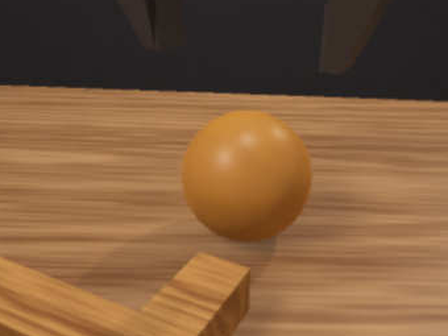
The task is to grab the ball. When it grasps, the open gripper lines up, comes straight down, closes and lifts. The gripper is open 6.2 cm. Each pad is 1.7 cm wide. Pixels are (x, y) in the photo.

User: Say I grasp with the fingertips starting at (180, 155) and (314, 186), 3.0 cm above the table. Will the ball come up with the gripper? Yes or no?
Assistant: Yes
